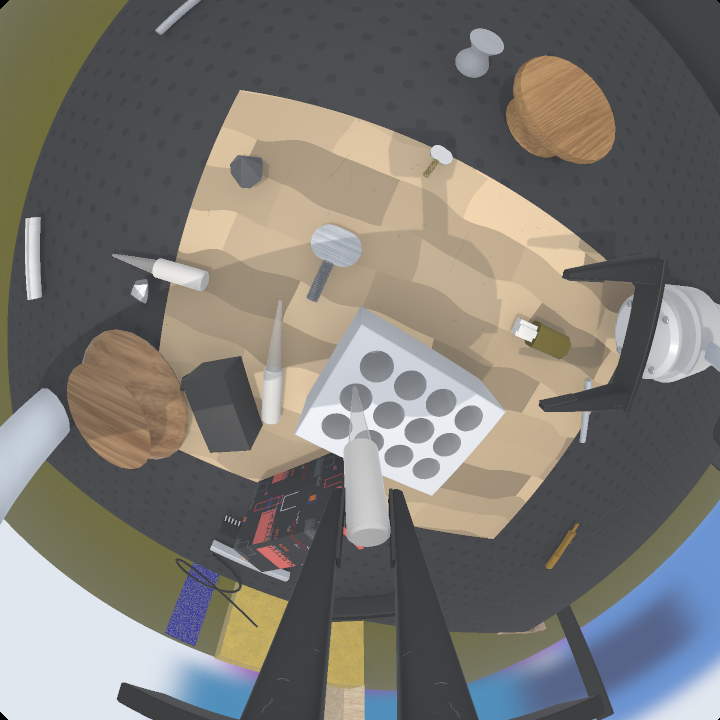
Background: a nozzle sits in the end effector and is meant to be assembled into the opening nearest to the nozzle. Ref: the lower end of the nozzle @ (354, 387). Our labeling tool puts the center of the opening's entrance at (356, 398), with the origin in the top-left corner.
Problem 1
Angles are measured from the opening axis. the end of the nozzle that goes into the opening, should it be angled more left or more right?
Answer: right
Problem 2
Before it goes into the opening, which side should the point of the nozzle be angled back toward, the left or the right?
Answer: It should be angled back toward the right.
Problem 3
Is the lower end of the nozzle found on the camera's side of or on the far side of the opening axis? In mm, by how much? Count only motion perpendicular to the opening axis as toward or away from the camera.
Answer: Camera's side, 6.3 mm
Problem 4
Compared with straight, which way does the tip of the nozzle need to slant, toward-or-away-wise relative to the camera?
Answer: Away from the camera
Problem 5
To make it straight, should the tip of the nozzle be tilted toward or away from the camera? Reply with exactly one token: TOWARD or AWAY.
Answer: AWAY
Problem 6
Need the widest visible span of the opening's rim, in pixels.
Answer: 33 px
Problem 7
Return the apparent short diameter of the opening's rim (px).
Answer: 29 px
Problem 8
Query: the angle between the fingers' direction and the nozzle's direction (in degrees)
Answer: 5.6 degrees
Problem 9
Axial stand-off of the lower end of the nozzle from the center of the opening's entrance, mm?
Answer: 0.2 mm
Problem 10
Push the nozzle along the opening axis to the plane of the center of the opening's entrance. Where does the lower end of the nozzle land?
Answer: (354, 387)
